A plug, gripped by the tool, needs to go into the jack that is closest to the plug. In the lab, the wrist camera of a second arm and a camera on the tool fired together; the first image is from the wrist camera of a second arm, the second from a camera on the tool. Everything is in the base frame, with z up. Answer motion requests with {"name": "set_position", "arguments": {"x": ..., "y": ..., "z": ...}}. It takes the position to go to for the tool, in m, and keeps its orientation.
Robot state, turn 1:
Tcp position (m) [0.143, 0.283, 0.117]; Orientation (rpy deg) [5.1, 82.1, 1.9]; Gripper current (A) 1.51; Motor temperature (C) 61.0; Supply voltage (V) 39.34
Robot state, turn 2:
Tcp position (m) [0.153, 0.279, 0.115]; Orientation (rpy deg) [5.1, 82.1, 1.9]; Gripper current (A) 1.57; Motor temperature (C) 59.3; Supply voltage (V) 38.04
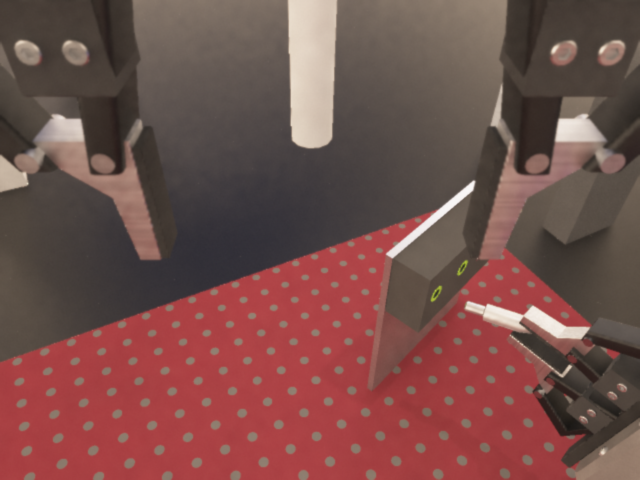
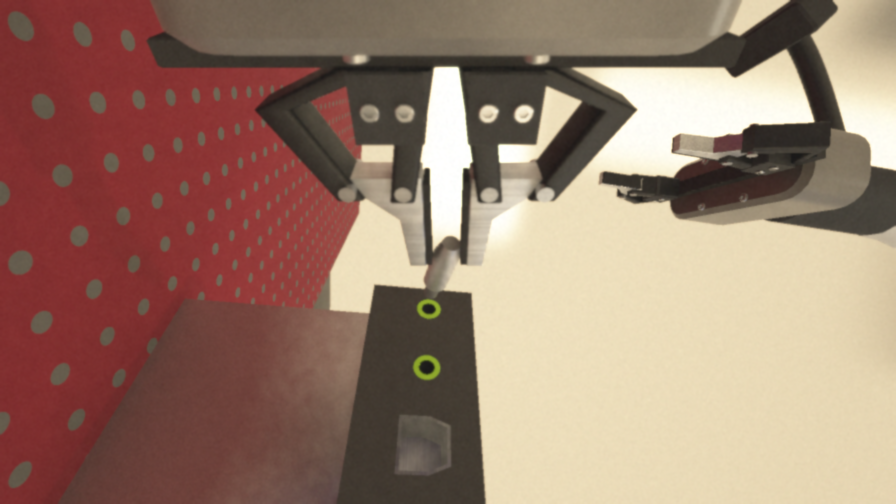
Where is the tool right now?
[0.153, 0.279, 0.115]
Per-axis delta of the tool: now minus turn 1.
[0.010, -0.004, -0.002]
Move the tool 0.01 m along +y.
{"name": "set_position", "arguments": {"x": 0.153, "y": 0.289, "z": 0.115}}
